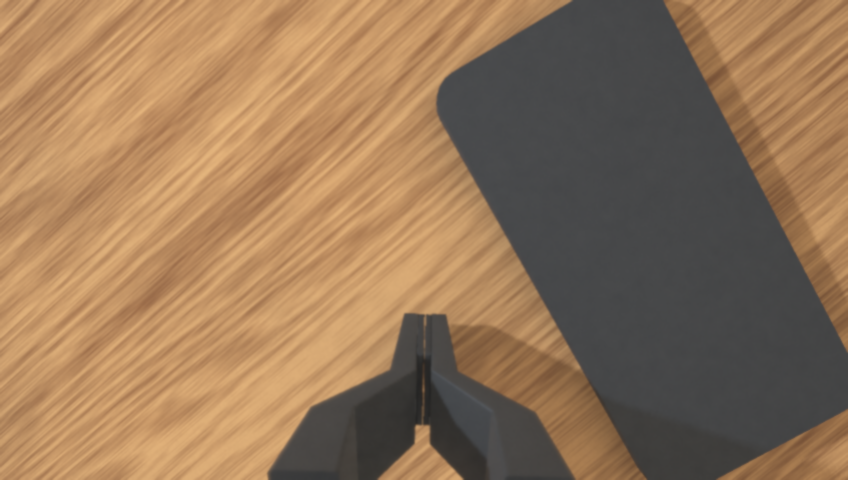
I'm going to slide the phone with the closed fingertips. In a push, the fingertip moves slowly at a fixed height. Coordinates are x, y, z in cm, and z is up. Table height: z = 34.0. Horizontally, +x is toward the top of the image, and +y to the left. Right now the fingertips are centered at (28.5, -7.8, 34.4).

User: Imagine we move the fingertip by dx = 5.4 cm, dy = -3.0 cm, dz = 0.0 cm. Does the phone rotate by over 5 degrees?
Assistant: Yes

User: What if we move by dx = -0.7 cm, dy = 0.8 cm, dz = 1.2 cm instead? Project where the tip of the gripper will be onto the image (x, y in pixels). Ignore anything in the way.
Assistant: (395, 384)
